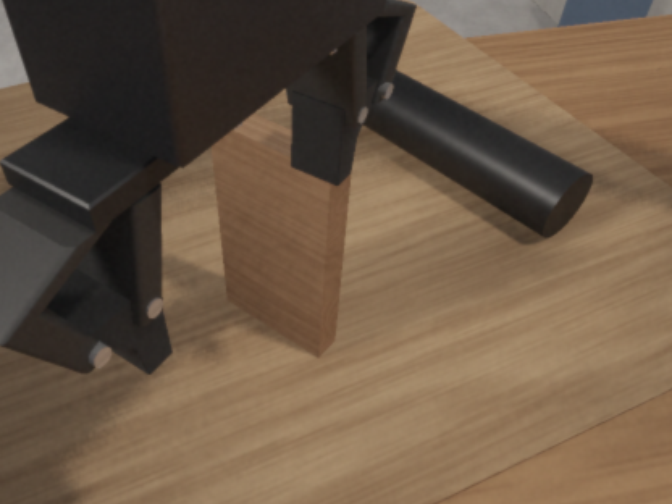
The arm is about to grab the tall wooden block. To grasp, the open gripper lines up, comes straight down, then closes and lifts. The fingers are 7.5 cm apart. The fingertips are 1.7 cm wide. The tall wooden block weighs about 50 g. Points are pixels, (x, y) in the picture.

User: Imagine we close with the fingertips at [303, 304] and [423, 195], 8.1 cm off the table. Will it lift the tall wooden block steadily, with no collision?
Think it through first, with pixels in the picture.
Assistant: Way in: clear.
Between the pads: nothing. They close 0.7 cm to the side of it.
Answer: No.
